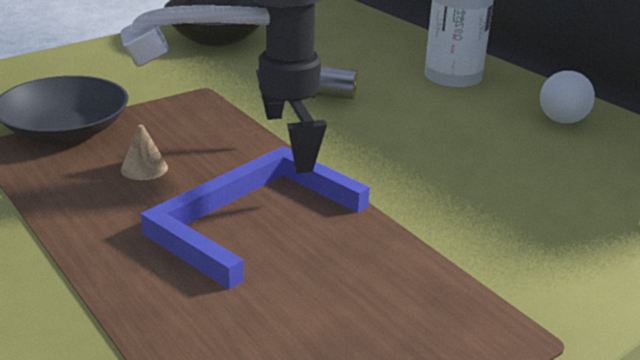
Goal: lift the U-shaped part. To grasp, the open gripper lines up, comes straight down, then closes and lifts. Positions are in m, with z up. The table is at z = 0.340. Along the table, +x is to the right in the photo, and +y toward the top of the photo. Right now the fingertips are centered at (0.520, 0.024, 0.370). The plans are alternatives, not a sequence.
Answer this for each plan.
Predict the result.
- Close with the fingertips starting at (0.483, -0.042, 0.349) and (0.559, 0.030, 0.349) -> It's held firmly, and lifts cleanly.
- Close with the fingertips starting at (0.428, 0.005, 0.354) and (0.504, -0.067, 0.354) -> It's held firmly, and lifts cleanly.
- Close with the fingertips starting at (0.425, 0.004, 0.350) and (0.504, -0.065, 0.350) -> It's held firmly, and lifts cleanly.
